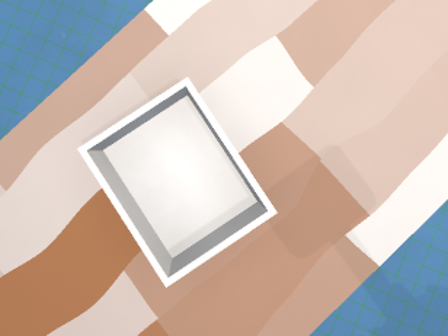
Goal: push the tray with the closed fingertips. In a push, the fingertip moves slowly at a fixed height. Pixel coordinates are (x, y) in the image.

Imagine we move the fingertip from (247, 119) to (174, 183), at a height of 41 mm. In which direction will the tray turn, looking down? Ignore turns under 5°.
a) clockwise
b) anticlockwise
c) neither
c
